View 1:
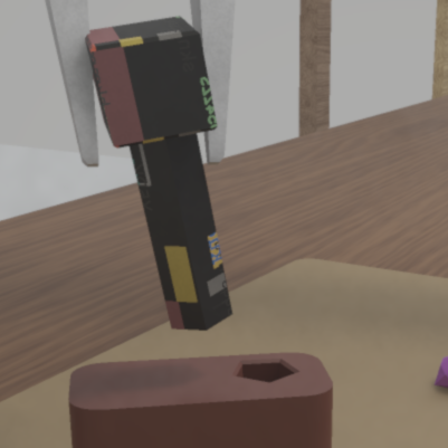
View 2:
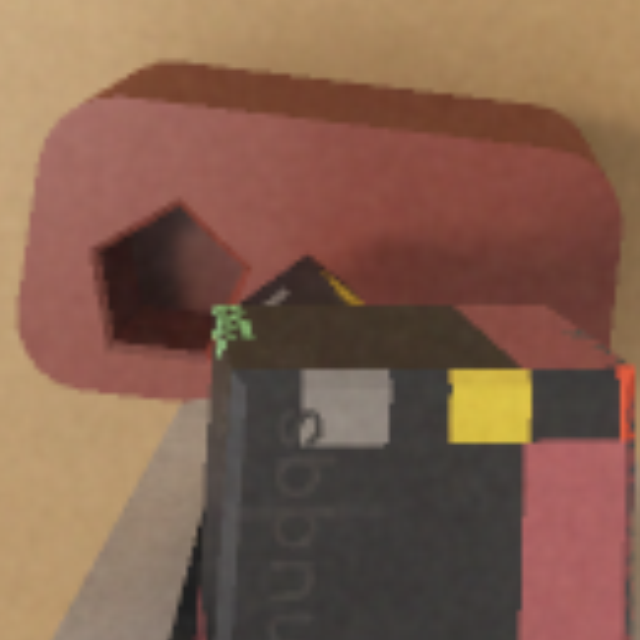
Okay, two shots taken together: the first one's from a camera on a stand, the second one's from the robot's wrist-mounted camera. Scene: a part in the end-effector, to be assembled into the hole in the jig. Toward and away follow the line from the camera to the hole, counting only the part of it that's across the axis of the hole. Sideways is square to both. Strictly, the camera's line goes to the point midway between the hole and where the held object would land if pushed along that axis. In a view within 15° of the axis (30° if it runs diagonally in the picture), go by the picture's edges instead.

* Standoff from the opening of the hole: 18.9 mm
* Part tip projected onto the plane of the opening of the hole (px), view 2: (315, 299)
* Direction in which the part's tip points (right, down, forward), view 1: [0.09, 0.88, 0.47]
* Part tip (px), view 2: (303, 340)
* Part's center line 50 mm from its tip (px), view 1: (167, 163)
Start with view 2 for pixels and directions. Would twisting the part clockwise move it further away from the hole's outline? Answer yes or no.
No
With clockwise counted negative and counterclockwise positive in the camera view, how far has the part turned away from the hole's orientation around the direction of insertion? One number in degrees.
+4°
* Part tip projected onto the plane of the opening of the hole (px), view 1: (202, 374)
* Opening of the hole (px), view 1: (264, 369)
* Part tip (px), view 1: (200, 317)
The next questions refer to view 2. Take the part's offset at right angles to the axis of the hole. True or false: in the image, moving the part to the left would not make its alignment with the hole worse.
True
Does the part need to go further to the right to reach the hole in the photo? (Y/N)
N
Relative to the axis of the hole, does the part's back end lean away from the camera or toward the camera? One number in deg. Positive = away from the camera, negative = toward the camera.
-9
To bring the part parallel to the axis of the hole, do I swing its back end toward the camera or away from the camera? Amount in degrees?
Away, 9°
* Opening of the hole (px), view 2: (167, 285)
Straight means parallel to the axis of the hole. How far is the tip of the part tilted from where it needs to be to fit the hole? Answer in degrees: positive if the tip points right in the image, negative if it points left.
-7°
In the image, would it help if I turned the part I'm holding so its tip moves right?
Yes
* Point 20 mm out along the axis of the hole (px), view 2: (137, 328)
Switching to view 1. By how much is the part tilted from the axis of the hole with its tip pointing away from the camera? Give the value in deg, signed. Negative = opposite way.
+7
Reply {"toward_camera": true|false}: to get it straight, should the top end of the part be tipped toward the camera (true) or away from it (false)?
{"toward_camera": false}
